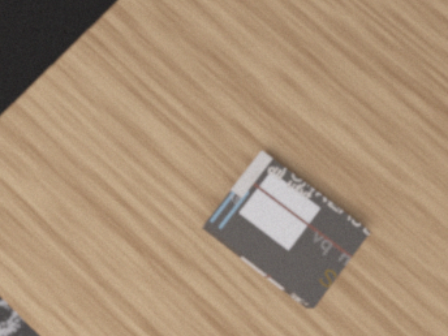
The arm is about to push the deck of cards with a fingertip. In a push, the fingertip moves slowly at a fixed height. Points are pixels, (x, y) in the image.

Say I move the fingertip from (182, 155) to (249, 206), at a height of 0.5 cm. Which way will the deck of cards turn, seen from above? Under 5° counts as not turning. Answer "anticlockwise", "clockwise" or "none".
none

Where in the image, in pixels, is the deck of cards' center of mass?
(284, 230)
